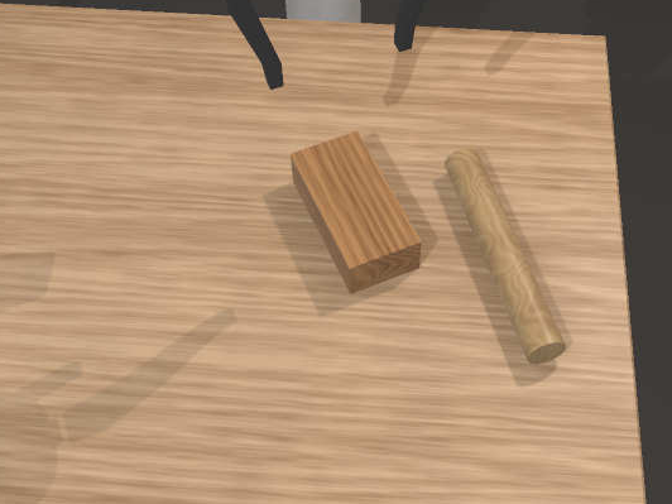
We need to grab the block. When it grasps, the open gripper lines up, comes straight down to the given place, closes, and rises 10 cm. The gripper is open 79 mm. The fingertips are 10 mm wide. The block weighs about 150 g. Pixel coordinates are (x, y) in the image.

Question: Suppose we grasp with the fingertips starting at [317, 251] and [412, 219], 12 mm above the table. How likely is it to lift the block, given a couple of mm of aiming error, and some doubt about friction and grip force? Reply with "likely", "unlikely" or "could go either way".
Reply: likely
